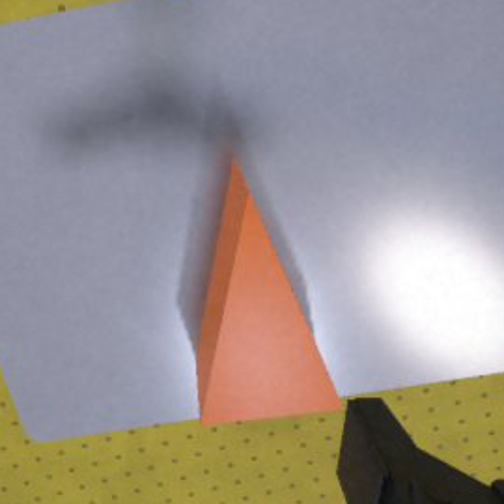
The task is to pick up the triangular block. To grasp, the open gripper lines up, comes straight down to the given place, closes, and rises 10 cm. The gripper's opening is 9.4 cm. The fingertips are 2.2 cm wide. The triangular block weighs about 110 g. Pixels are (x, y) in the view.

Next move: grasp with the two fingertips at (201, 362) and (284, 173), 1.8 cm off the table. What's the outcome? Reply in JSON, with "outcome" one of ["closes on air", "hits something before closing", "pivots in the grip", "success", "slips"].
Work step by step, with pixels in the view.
Way in: a finger hits the triangular block at (227, 408).
Answer: {"outcome": "hits something before closing"}
